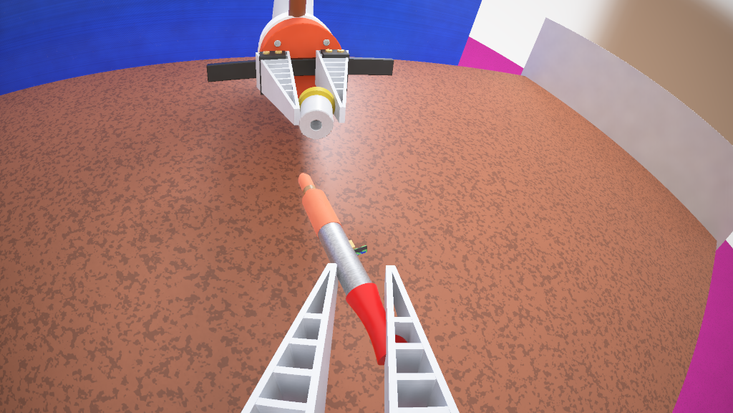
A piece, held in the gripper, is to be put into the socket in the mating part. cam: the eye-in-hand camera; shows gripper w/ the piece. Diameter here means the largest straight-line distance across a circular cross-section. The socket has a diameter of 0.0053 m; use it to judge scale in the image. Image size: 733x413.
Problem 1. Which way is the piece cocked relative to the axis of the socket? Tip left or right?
left

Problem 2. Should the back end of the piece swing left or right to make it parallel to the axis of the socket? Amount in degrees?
left, 17.5°

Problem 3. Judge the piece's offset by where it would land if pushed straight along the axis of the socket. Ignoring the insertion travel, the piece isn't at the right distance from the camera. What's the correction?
Bring it closer to the camera.

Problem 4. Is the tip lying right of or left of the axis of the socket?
left

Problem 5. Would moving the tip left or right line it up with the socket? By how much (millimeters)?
right, 5.1 mm
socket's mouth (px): (316, 125)
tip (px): (302, 175)
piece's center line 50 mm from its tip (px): (351, 274)
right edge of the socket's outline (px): (321, 125)
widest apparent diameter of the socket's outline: 12 px
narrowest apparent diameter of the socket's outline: 10 px
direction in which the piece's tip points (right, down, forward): [-0.42, -0.63, 0.66]
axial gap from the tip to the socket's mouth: 30.0 mm
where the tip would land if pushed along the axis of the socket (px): (304, 134)
